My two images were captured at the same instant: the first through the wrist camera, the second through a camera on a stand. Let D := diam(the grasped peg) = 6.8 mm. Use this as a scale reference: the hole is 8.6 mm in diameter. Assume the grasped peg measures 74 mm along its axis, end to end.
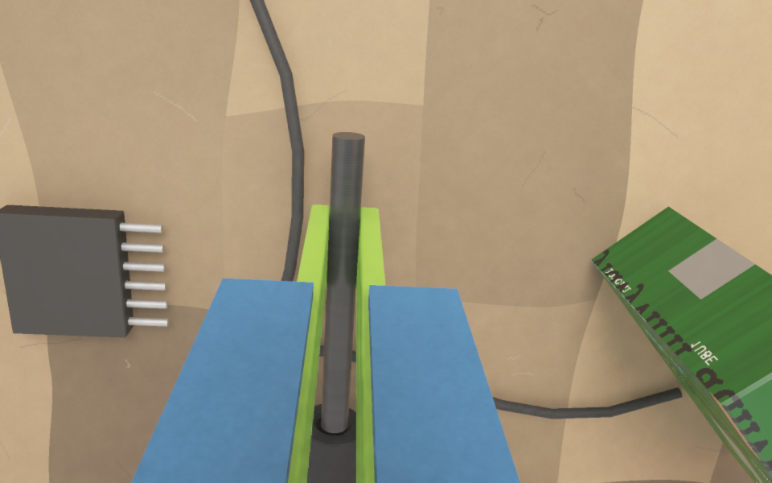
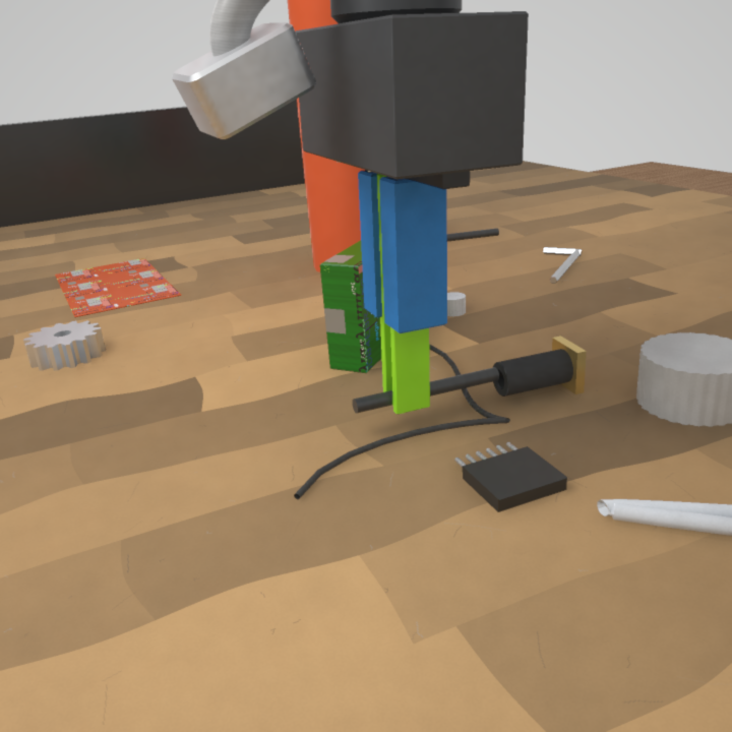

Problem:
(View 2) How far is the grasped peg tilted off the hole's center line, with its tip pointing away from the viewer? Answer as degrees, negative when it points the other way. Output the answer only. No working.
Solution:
4.9
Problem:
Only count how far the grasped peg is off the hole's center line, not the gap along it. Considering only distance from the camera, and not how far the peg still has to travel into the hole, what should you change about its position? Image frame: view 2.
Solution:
Move it farther from the camera
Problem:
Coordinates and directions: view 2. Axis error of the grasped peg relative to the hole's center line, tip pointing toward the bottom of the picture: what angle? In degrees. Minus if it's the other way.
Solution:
-0.8
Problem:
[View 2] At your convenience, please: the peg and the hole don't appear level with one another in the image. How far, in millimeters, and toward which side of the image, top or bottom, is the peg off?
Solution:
Toward the top, 3.0 mm
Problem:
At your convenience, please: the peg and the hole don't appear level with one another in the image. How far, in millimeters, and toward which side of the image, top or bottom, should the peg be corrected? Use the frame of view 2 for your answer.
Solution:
Toward the bottom, 3.0 mm
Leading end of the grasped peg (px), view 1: (334, 424)
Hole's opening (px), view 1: (332, 422)
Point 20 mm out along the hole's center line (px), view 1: (342, 357)
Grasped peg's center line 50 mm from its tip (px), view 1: (343, 243)
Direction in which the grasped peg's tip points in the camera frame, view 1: [-0.07, 0.92, 0.39]
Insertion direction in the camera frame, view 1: [-0.15, 0.92, 0.36]
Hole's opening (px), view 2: (499, 379)
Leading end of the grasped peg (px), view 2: (495, 374)
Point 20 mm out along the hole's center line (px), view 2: (462, 387)
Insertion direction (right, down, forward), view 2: [0.95, -0.19, 0.26]
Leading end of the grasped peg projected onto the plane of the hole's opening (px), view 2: (499, 373)
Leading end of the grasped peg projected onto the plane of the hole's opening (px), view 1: (333, 431)
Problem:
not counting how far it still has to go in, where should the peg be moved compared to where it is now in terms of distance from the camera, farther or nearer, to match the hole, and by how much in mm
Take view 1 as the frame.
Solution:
farther, 3.2 mm
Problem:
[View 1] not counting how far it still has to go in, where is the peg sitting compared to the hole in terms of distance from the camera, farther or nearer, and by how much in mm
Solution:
nearer, 3.2 mm
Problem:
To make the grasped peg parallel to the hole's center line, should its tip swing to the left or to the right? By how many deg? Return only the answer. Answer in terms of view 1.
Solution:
Left, 4.6 degrees
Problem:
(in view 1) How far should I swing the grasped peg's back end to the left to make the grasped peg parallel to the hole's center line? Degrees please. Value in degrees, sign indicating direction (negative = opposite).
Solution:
-4.6
